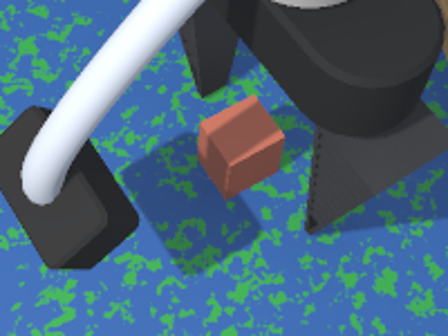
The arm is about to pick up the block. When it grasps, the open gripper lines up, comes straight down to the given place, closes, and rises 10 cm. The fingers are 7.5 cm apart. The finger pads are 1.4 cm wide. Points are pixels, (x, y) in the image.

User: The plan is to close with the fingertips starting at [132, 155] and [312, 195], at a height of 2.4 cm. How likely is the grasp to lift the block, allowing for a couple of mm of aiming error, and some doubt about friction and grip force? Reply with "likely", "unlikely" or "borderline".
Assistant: unlikely
